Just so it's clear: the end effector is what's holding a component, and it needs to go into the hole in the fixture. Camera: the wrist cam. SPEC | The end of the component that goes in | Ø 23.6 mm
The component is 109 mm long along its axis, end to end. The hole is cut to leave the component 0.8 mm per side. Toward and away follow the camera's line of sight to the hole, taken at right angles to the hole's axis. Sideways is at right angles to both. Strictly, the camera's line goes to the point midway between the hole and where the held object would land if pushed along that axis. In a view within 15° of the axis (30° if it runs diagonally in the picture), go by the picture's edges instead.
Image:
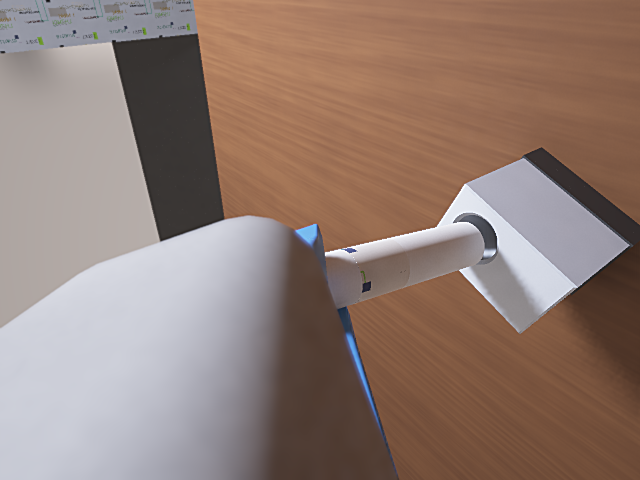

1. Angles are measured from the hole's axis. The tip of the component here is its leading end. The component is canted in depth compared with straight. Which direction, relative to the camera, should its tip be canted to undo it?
Toward the camera
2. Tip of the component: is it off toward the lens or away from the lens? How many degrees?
Away from the lens, 5°
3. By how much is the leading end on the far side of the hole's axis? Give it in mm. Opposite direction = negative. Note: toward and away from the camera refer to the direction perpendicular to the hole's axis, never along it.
1.9
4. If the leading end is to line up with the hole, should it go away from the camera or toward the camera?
Toward
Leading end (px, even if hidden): (466, 243)
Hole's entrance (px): (473, 238)
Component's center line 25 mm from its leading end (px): (433, 252)
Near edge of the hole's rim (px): (490, 229)
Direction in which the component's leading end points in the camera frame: [0.82, -0.17, 0.55]
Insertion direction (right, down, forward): [0.79, -0.34, 0.51]
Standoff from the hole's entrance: 4.8 mm
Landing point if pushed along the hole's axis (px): (471, 240)
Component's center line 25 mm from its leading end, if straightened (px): (434, 261)
